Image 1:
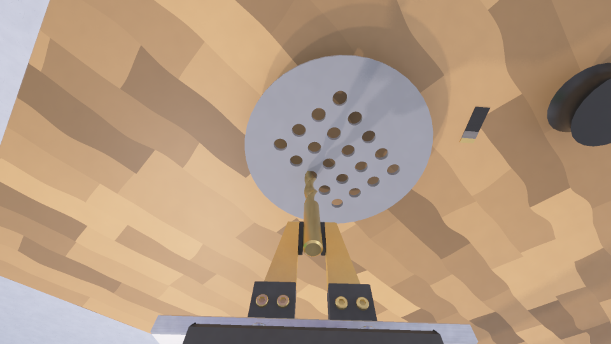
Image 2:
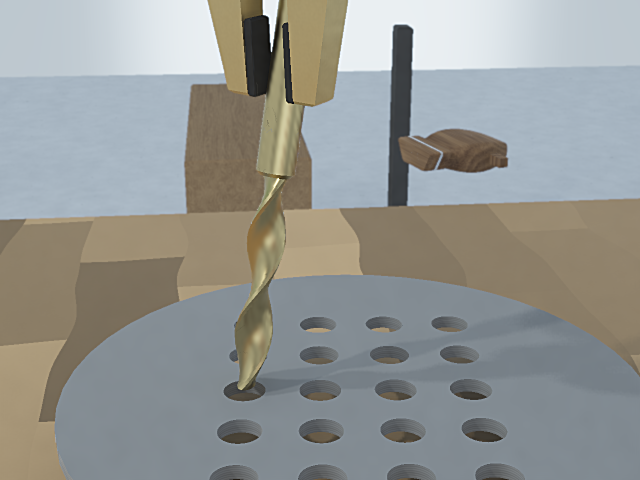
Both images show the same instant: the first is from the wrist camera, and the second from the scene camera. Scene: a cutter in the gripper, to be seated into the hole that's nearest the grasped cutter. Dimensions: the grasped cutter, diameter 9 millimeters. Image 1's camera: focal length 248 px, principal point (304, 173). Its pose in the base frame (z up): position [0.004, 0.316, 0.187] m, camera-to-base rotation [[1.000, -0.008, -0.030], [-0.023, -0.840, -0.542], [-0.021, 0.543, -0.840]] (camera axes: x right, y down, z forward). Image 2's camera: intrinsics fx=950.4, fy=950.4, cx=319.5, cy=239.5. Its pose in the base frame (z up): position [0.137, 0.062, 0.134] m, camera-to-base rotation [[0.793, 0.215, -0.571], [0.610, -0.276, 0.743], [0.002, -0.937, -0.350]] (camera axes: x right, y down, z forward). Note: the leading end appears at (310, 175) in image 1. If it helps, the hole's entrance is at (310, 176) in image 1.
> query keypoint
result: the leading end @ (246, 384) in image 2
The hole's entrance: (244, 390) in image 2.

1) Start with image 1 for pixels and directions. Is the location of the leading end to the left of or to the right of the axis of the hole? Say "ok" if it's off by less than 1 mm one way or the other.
ok
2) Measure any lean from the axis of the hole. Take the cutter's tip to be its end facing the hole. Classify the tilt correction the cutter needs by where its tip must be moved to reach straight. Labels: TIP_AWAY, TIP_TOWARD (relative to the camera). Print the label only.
TIP_TOWARD
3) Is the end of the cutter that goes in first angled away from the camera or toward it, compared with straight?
away
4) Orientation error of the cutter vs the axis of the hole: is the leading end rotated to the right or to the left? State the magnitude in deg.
1° left
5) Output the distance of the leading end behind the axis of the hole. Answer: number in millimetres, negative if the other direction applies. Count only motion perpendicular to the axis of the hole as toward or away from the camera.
-1.4
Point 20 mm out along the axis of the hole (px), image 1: (310, 191)
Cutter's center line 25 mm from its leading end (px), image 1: (310, 188)
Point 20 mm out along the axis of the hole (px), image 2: (242, 313)
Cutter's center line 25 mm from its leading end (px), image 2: (260, 282)
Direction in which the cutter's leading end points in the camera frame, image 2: [-0.14, 0.97, 0.20]
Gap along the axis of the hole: 0.9 mm
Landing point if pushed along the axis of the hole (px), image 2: (246, 387)
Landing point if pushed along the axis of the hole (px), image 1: (310, 174)
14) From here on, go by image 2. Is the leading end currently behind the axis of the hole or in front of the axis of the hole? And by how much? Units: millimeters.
1.4 mm behind
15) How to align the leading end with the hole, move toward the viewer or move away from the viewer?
Toward
